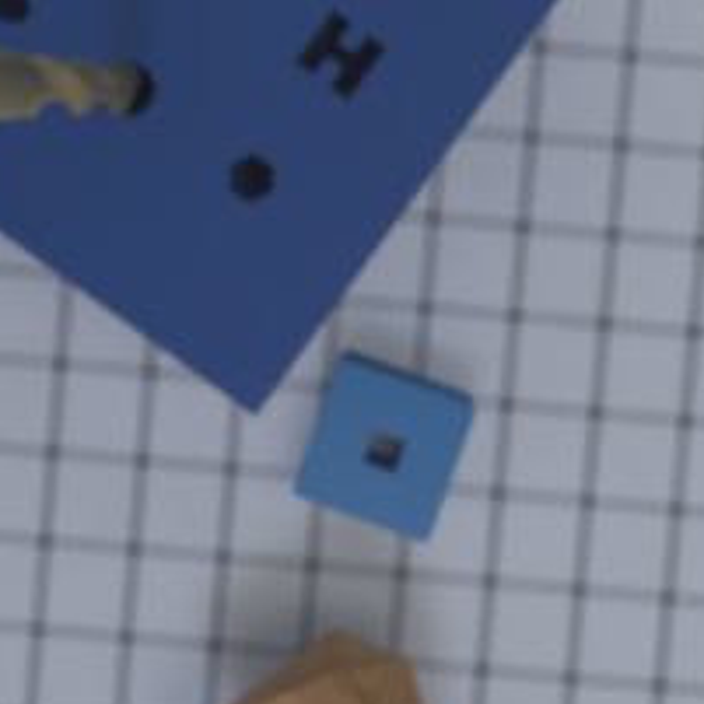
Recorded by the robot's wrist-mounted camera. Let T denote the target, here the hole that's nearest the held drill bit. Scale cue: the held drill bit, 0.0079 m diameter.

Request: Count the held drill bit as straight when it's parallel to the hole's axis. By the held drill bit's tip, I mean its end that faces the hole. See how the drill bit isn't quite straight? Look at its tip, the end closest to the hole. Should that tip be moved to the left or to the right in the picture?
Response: Left
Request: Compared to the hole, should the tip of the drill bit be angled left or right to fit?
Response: Left.
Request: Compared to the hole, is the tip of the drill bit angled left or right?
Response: Right.
